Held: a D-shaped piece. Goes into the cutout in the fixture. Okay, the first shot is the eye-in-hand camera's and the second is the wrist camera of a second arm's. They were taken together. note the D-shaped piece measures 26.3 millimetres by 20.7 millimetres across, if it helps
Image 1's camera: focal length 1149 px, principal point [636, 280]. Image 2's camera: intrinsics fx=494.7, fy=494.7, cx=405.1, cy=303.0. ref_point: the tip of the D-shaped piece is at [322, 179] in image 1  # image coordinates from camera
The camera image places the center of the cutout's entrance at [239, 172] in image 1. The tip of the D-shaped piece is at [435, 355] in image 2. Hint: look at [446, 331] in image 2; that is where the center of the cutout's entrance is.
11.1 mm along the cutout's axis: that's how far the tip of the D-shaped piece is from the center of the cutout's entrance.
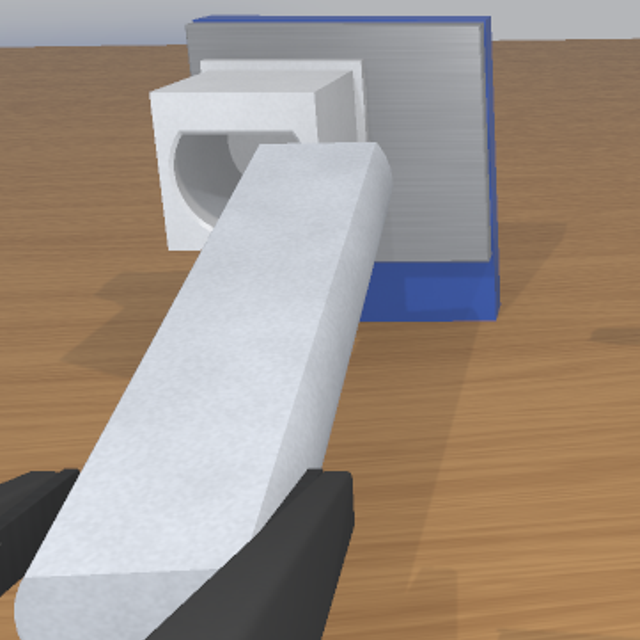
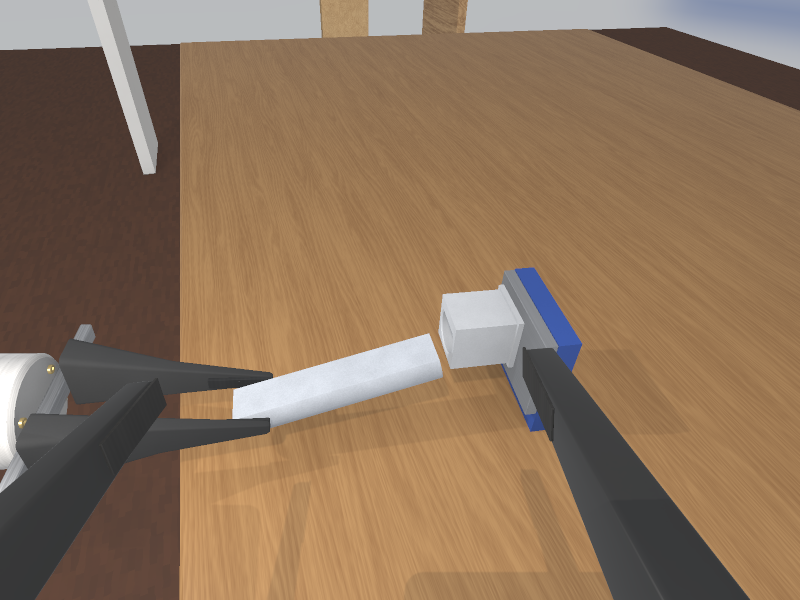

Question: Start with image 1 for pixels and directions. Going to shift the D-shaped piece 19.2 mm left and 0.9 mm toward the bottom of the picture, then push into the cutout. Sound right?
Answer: Not yet. Tilt the D-shaped piece's tail end 3 deg left and 12 deg toward the top of the picture, pivoting on its tip. Then make that move, and guide it straight in.
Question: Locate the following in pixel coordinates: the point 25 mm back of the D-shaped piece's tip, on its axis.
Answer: [299, 238]
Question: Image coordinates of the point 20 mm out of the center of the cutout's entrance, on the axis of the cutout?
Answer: [206, 195]
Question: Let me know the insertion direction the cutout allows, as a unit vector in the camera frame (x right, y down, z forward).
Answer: [-0.03, -0.30, 0.96]
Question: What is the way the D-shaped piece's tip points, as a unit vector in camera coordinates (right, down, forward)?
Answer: [-0.08, -0.48, 0.87]
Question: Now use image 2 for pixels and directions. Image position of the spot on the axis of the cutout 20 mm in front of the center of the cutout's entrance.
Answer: [414, 334]
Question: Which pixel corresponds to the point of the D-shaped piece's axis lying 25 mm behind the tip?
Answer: [393, 367]
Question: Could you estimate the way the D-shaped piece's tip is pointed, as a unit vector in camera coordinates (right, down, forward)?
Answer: [0.96, -0.27, 0.07]
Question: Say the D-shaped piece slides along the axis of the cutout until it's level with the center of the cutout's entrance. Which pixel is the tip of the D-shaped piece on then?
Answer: [454, 353]
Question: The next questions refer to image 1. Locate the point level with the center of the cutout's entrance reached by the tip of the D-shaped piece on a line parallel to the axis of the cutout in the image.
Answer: [335, 167]
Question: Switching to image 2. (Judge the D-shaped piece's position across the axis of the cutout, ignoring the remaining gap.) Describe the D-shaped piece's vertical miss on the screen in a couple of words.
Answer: Too far down
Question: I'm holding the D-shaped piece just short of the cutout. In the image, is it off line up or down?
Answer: down
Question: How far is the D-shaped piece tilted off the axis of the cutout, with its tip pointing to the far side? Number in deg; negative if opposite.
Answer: -6
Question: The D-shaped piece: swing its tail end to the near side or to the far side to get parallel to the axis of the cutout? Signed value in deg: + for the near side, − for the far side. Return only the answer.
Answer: 6
